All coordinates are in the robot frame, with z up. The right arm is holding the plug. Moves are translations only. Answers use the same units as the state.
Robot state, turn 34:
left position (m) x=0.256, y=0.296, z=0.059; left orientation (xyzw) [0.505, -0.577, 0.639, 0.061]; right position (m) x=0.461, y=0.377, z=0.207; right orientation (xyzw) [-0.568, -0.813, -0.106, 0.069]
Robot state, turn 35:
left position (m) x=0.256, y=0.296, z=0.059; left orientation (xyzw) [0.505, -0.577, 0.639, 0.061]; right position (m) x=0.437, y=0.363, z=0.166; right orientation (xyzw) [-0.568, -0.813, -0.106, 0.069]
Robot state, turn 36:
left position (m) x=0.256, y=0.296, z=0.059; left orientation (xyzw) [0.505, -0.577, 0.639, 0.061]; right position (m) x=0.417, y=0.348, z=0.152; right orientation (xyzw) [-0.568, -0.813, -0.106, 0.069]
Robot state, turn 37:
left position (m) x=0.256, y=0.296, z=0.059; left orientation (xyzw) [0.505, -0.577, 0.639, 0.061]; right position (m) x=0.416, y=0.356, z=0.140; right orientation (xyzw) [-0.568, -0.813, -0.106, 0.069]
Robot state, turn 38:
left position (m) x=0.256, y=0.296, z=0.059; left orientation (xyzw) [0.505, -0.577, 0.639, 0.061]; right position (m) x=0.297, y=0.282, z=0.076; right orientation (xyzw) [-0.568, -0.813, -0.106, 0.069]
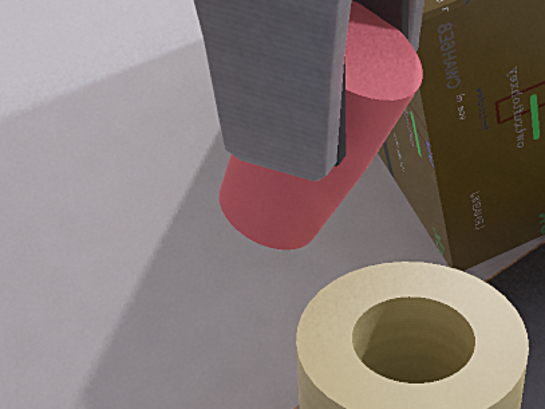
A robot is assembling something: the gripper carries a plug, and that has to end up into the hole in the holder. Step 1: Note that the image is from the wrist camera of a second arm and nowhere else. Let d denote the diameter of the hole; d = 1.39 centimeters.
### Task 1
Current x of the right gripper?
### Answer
0.297 m
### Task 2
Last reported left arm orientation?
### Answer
[0.505, -0.577, 0.639, 0.061]
